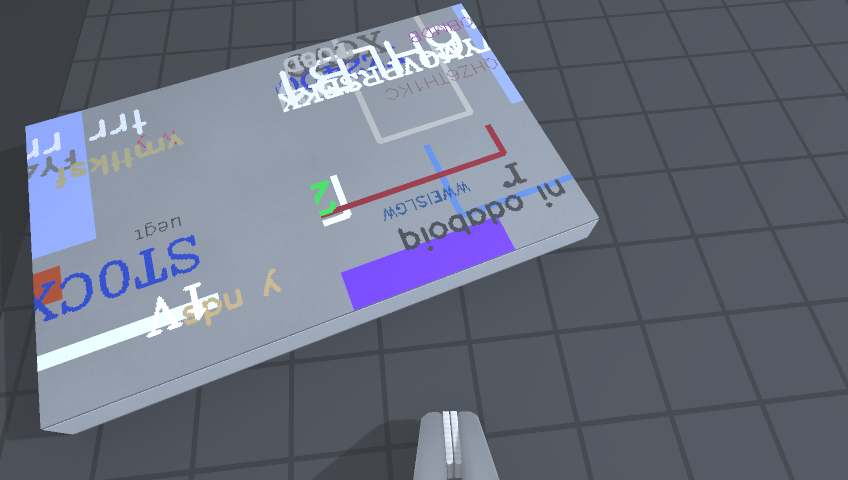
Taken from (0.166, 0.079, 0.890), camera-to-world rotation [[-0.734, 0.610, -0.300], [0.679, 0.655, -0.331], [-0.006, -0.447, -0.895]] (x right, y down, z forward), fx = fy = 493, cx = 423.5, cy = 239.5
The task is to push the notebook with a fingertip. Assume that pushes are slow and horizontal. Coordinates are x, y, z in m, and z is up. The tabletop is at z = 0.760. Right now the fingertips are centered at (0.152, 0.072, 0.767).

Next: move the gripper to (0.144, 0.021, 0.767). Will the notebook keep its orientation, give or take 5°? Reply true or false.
true
